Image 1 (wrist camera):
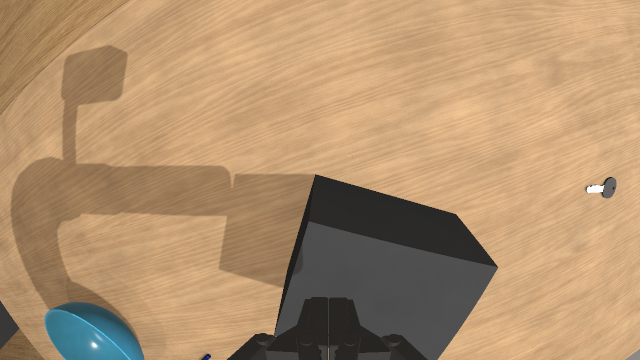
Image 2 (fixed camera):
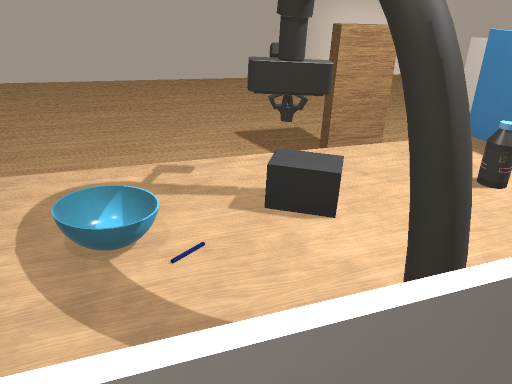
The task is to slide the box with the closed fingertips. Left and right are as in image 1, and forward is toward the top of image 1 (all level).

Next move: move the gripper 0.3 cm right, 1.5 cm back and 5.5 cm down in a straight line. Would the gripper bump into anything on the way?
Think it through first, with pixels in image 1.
Path of the gripper's tip: (328, 314) to (334, 270)
Height above the table: 14.7 cm to 9.2 cm
Nothing is in the way.
Answer: No
